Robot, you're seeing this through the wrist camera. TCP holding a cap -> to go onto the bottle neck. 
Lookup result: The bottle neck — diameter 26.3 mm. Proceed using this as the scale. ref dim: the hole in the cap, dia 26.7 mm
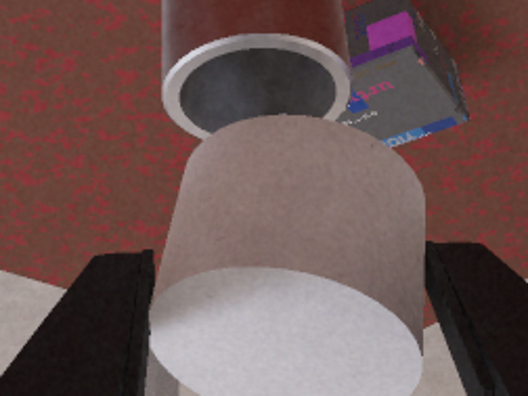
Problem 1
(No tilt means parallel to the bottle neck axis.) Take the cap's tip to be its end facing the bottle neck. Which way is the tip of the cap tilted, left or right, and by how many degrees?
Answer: Right, 11 degrees
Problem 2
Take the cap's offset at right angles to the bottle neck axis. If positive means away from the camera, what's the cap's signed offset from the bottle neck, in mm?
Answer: +4 mm
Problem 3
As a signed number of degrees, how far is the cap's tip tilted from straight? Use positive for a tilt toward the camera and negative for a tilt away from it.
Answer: -9°
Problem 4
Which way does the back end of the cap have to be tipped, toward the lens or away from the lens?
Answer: Away from the lens
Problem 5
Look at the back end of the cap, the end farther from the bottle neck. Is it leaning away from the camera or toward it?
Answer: Toward it
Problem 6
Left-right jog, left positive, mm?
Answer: 5 mm
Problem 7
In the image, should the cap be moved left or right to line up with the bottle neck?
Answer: Left
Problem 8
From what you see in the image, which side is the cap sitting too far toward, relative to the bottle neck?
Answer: The right
